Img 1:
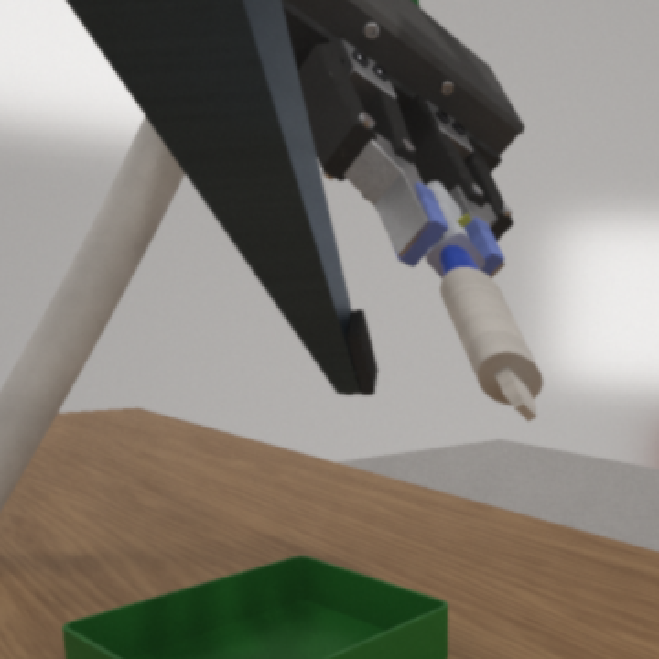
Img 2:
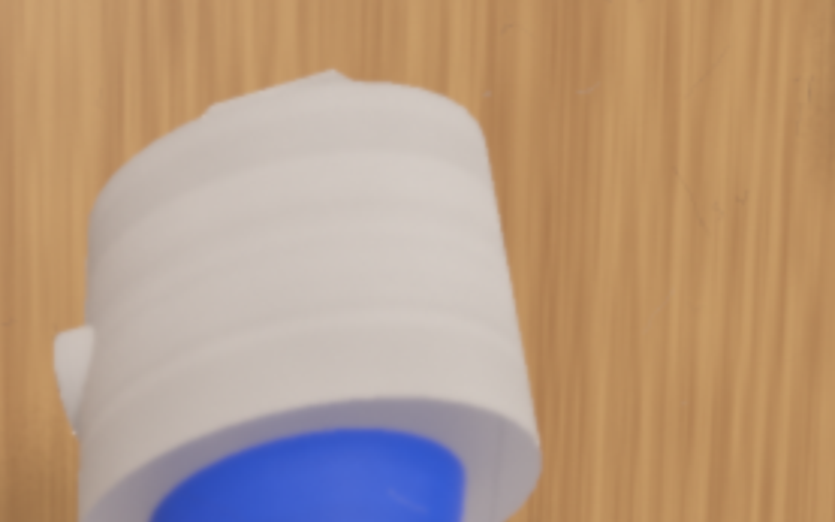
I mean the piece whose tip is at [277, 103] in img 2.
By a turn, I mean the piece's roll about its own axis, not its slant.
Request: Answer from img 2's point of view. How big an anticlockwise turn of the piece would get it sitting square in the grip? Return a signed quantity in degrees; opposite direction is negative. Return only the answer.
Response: -17.6
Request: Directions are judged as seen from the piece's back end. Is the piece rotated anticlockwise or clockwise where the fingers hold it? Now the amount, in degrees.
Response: Anticlockwise, 17.6°
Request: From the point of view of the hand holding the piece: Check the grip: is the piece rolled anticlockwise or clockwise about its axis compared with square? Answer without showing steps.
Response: Anticlockwise
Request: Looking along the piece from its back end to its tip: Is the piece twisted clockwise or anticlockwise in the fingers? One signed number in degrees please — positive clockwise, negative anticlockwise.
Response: -17.6
